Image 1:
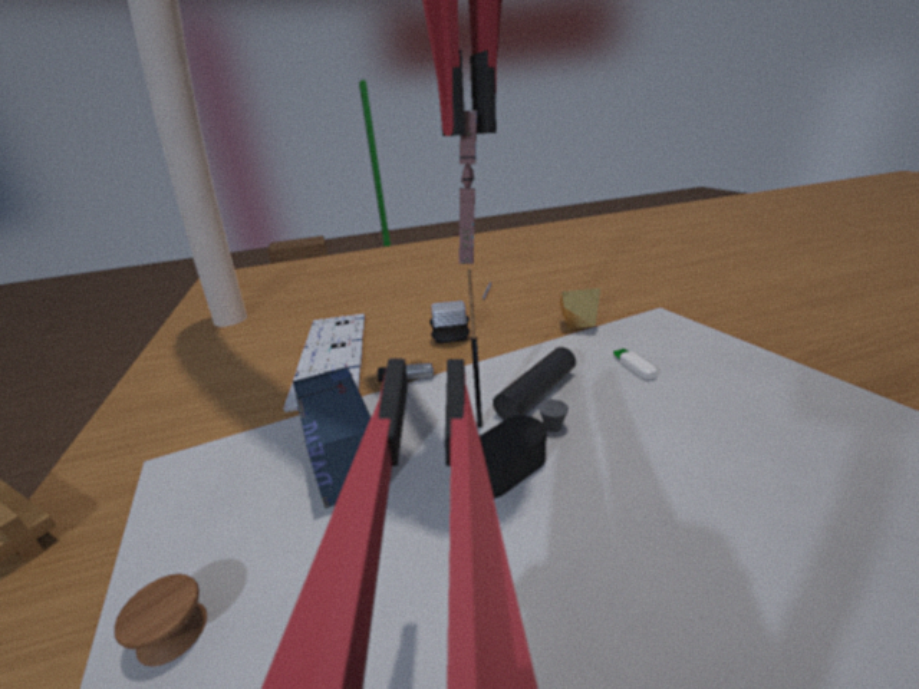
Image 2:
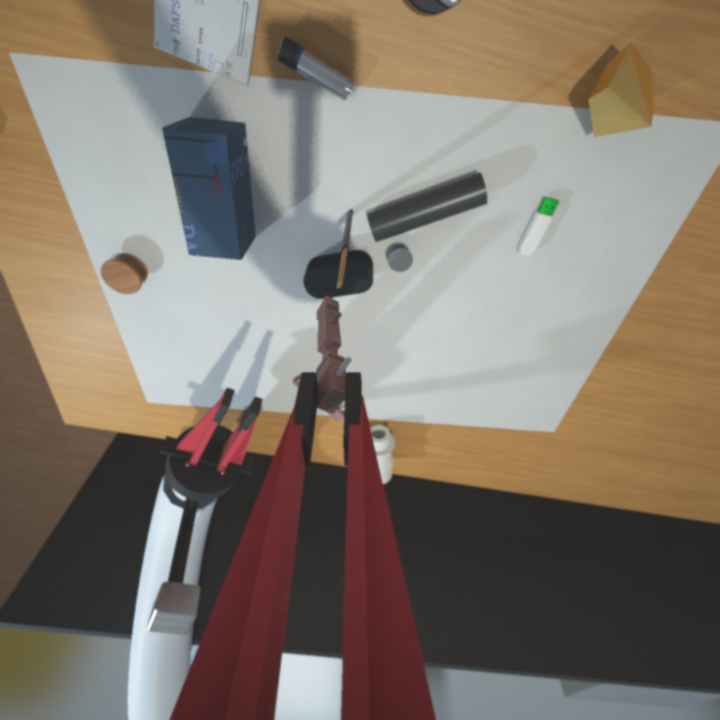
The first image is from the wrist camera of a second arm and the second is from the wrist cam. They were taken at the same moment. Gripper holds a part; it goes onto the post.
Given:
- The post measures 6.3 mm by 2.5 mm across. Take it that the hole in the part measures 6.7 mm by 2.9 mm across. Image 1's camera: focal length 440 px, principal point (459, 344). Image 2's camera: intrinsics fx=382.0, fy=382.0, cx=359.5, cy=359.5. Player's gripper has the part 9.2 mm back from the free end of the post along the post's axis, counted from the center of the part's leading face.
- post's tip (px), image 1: (469, 270)
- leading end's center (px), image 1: (466, 261)
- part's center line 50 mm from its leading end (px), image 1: (467, 174)
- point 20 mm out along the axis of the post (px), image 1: (467, 239)
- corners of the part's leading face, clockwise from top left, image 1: (459, 259), (473, 259), (473, 264), (458, 263)
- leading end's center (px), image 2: (327, 306)
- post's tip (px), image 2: (339, 284)
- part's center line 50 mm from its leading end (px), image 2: (329, 356)
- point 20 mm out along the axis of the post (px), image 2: (337, 302)
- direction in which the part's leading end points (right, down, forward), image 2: [-0.09, -0.61, 0.79]
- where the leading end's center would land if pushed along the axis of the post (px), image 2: (329, 298)
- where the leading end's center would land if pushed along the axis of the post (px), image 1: (467, 276)

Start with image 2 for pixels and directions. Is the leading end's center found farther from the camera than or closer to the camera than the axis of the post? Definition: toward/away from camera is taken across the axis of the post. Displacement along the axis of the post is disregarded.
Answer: farther

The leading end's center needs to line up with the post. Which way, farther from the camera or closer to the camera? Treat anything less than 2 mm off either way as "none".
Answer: closer

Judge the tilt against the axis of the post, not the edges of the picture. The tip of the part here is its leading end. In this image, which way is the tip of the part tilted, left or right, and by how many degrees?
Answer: Left, 6 degrees

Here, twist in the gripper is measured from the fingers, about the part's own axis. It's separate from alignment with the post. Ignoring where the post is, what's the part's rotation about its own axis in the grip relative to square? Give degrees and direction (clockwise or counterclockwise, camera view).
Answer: 32° clockwise

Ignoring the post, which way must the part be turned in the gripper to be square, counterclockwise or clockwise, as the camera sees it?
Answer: It must be turned counterclockwise in the gripper.

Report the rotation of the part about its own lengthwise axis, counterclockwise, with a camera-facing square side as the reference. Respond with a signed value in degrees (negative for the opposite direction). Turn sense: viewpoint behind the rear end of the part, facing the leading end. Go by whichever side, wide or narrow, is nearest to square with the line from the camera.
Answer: -31

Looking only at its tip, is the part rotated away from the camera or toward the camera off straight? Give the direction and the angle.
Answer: Away from the camera, 3°

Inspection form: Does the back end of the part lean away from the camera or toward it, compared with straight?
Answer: The back end leans 3° toward the camera.

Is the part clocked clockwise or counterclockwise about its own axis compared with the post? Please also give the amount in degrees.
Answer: clockwise, 6°

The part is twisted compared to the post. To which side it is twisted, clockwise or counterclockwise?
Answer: Clockwise
